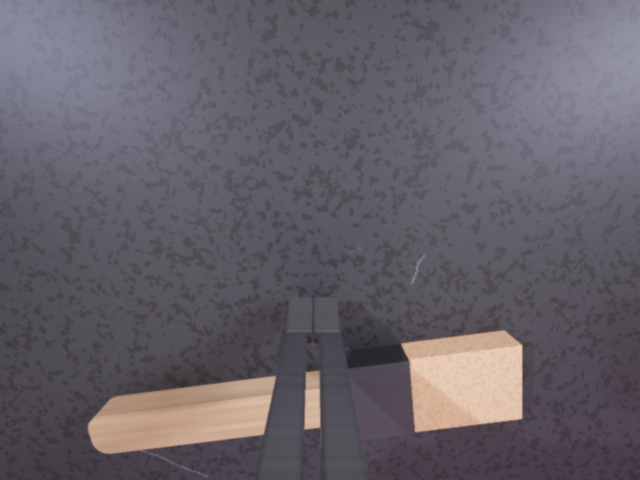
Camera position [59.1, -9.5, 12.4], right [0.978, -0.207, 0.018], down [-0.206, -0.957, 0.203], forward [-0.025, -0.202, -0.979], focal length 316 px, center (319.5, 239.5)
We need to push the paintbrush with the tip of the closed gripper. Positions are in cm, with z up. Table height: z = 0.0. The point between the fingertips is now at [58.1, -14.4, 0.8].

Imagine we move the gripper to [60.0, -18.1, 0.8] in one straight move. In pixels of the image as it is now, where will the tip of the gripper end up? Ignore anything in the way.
[378, 375]

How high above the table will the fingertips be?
0.8 cm

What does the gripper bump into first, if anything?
The paintbrush

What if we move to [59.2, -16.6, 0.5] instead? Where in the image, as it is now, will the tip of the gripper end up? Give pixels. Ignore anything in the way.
[352, 344]

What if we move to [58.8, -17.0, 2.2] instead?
[347, 380]

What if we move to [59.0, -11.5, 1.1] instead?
[320, 229]
